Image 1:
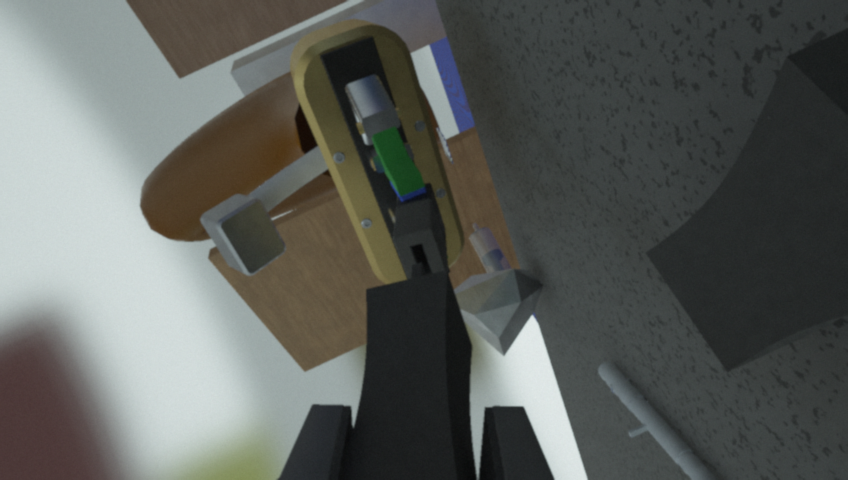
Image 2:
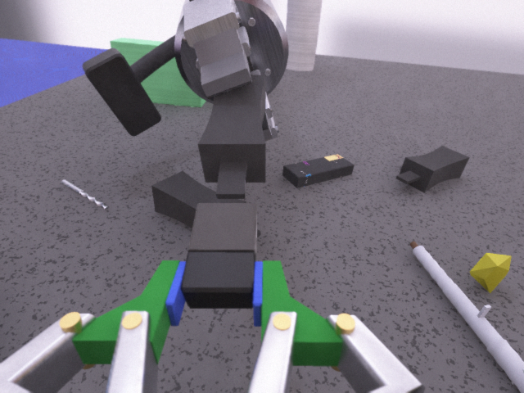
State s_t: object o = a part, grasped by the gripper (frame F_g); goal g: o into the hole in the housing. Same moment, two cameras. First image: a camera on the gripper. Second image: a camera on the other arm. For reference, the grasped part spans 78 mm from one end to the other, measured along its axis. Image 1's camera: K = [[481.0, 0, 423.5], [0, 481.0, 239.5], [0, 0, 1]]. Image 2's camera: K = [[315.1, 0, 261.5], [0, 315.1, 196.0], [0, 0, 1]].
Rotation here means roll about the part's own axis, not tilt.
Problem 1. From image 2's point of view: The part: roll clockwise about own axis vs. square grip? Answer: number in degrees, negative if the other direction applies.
17

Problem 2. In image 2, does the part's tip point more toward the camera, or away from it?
Toward

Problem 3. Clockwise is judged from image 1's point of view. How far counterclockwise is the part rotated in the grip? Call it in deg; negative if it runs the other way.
17
